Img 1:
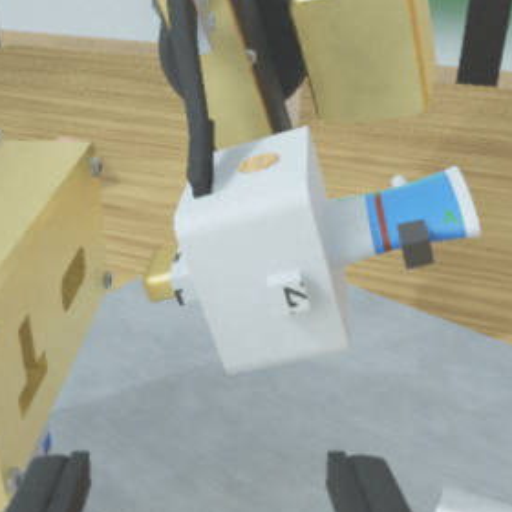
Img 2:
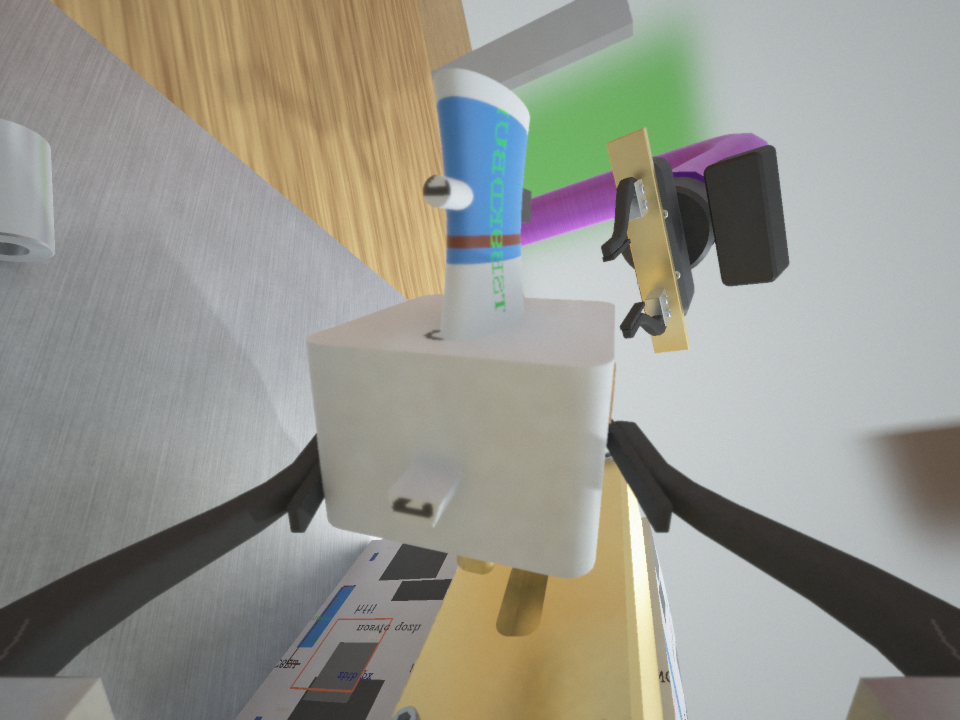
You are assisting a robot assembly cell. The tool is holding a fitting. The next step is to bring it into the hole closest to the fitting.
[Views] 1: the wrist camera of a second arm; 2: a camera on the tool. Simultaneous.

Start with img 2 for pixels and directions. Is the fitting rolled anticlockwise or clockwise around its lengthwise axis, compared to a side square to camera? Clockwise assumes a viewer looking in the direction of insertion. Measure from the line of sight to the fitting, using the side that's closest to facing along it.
Clockwise

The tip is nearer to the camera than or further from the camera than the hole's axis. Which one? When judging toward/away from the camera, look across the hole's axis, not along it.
Nearer

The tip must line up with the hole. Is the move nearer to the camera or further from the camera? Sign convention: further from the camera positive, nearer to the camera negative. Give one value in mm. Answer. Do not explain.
5.0

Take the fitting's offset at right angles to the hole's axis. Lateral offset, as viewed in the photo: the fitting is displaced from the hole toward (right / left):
Left

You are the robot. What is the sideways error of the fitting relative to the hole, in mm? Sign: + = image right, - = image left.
-4.3 mm

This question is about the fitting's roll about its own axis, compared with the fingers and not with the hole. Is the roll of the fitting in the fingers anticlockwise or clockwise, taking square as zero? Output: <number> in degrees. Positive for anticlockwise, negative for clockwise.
-16.7

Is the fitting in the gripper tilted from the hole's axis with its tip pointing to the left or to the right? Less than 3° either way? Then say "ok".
Left

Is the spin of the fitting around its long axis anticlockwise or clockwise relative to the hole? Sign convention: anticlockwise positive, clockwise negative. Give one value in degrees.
-0.8

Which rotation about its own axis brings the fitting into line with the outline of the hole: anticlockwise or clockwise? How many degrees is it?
0.8° anticlockwise

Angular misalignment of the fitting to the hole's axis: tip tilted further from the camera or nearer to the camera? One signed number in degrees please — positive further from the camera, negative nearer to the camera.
7.8

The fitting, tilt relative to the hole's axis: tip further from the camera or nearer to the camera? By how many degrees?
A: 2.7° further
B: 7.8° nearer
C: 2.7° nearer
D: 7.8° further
D
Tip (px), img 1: (152, 276)
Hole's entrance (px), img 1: (73, 278)
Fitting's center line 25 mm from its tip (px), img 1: (239, 255)
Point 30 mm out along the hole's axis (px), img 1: (184, 283)
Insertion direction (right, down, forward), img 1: [-0.99, -0.05, 0.10]
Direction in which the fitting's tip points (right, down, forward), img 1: [-0.94, 0.20, 0.26]
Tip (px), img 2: (486, 539)
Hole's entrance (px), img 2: (524, 594)
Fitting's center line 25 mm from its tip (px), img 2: (486, 435)
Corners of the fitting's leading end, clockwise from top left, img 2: (482, 509), (512, 514), (490, 576), (454, 568)
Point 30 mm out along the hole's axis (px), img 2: (488, 483)
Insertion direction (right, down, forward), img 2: [0.29, 0.94, 0.20]
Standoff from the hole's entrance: 20.3 mm
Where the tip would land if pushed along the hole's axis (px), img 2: (511, 616)
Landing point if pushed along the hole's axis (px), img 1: (80, 273)
